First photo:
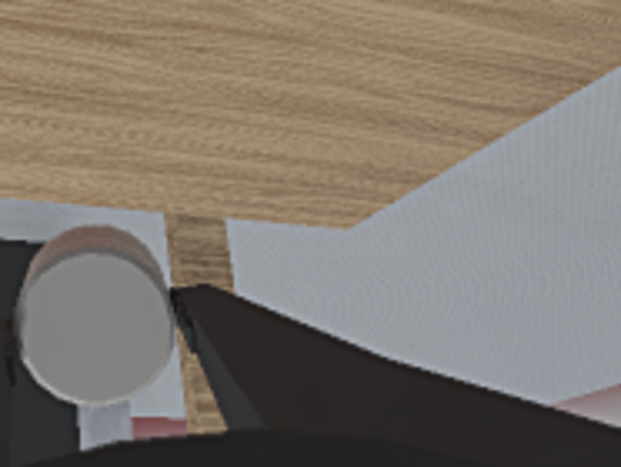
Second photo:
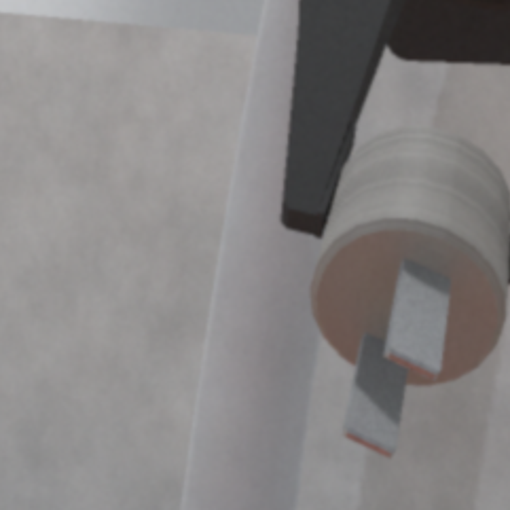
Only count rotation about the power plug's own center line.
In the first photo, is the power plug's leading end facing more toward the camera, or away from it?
away
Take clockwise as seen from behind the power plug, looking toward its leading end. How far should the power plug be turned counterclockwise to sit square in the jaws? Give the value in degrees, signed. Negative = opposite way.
-15
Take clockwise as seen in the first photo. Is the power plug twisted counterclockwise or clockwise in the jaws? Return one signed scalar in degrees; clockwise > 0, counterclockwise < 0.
-15
